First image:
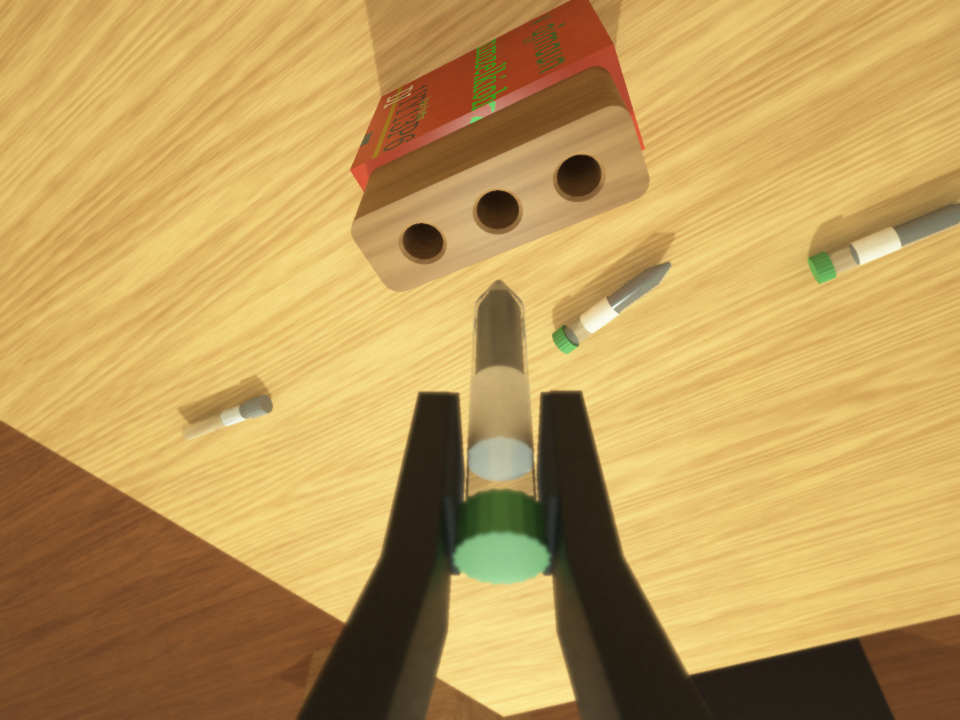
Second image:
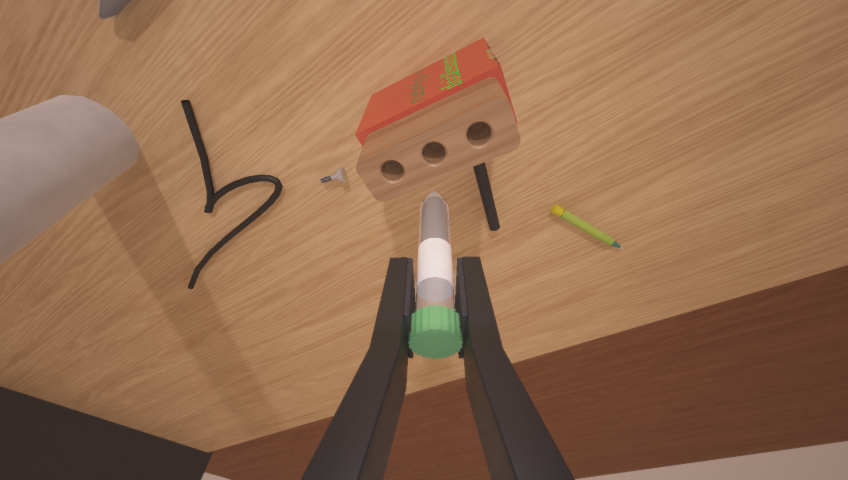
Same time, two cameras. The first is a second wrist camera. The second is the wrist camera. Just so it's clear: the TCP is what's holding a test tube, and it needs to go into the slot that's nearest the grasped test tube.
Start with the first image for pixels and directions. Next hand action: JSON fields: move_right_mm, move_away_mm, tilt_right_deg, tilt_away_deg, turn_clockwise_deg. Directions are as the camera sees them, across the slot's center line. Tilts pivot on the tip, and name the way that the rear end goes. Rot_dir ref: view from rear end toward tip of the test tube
{"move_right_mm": -0.1, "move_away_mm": 0.0, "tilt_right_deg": 0, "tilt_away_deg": 0, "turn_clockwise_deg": 0}

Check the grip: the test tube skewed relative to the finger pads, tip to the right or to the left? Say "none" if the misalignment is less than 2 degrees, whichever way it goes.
none
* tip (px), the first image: [498, 284]
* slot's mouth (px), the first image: [497, 212]
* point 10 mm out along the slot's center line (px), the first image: [497, 229]
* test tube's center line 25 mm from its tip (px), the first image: [499, 353]
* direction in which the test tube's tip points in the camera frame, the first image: [0.02, -0.66, 0.76]
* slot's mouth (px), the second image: [433, 154]
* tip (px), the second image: [434, 193]
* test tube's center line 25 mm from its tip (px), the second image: [434, 231]
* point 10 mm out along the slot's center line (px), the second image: [434, 163]
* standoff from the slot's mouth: 36.4 mm
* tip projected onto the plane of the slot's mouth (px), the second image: [433, 154]
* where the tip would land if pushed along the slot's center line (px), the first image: [498, 211]
